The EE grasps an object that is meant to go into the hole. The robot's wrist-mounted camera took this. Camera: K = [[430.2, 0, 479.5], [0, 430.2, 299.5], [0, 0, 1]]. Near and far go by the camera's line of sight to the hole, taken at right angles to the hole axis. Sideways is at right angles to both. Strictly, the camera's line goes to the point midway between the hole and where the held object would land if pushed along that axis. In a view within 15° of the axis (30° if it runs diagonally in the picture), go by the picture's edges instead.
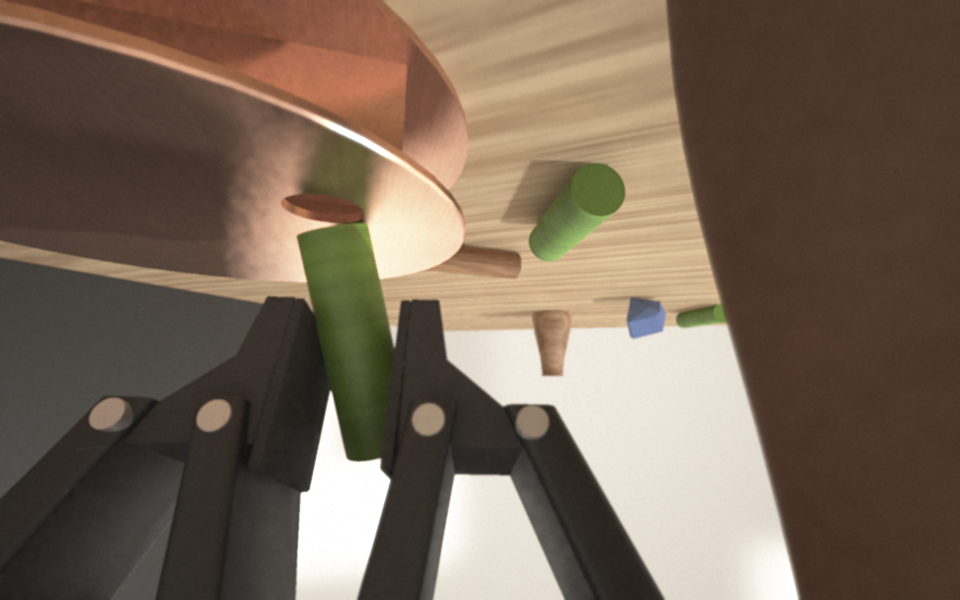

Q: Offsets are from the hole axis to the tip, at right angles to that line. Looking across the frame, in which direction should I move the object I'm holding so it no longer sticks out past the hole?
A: To the left.
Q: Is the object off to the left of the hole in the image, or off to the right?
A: It's off to the right.
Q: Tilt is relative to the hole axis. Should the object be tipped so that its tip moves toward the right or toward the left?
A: Its tip should move toward the right.
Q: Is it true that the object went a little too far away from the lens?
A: Yes
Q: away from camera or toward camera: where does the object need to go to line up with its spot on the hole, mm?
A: toward camera, 5 mm
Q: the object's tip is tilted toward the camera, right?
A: yes
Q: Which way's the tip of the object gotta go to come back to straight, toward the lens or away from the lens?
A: Away
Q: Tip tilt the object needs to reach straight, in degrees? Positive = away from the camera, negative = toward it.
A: +8°
